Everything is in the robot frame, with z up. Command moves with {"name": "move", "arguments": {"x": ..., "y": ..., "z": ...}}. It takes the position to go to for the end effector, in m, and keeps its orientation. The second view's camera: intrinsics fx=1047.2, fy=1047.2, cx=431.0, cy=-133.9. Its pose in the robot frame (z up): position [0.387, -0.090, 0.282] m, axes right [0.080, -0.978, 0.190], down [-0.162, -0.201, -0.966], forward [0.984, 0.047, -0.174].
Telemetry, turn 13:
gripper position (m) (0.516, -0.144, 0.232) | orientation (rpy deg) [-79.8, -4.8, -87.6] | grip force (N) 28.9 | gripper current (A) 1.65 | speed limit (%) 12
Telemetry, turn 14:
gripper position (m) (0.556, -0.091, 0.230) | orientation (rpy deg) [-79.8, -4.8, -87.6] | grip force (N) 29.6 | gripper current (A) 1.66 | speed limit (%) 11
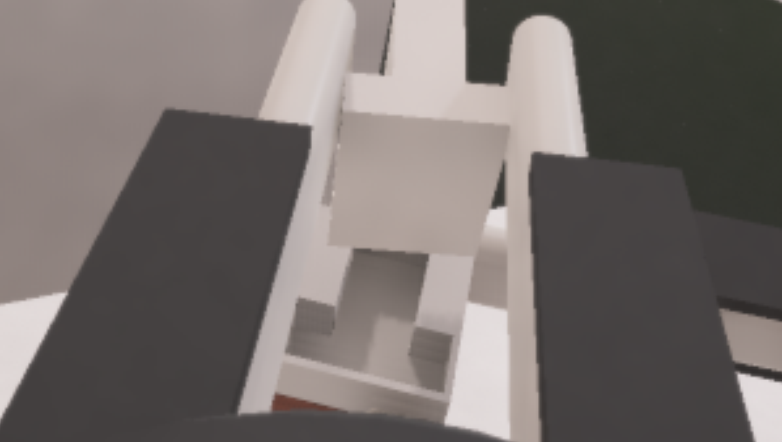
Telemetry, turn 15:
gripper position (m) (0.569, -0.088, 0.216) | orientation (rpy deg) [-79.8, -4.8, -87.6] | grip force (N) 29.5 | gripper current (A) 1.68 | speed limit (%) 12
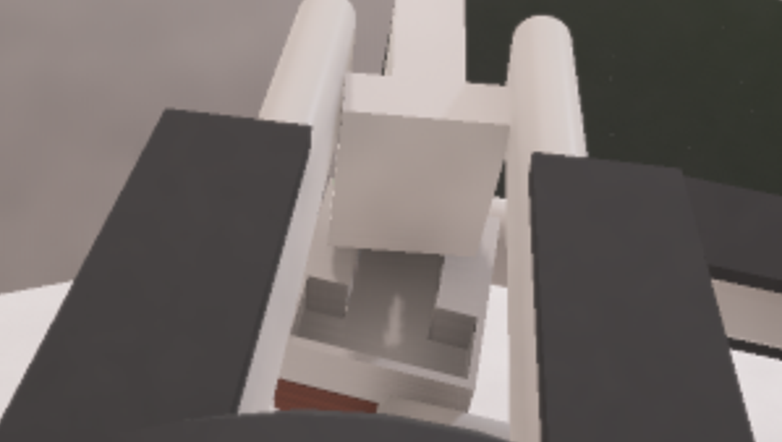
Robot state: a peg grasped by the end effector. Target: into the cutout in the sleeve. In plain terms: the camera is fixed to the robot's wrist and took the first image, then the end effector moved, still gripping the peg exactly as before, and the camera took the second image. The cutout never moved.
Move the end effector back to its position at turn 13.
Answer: {"name": "move", "arguments": {"x": 0.516, "y": -0.144, "z": 0.232}}

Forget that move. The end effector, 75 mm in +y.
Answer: {"name": "move", "arguments": {"x": 0.569, "y": -0.013, "z": 0.216}}
